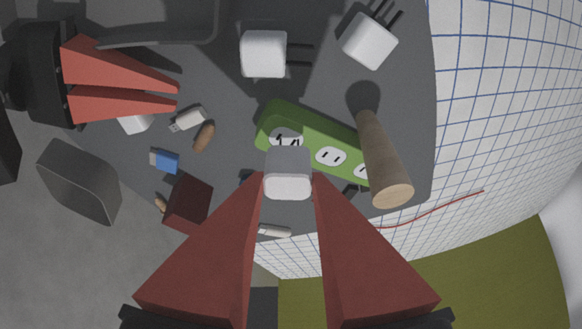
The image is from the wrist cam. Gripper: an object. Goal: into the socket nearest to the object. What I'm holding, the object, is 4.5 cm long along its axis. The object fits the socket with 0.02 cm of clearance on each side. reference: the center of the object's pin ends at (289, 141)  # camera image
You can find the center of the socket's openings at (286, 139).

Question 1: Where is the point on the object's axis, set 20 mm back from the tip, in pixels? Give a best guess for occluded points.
(288, 160)

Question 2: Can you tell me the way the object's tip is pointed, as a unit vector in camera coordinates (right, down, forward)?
[0.02, -0.70, 0.71]

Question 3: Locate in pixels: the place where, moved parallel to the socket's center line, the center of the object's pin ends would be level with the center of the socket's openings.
(289, 134)

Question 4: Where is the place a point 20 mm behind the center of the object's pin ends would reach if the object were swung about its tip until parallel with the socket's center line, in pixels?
(289, 161)

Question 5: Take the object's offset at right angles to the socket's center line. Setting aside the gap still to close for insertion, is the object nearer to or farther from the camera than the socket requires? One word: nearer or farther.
nearer

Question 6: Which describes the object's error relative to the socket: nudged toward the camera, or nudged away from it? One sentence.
It's nudged toward the camera.

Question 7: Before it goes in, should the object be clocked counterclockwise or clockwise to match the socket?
clockwise

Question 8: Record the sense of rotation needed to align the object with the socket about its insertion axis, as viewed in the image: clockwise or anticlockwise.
clockwise

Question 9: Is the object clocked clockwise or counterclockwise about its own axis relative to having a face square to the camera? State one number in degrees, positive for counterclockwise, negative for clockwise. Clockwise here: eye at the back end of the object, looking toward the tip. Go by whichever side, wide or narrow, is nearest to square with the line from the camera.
1.0

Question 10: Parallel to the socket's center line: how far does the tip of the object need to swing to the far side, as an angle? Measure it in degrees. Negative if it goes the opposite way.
-4.0

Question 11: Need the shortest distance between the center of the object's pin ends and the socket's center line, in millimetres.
6.1
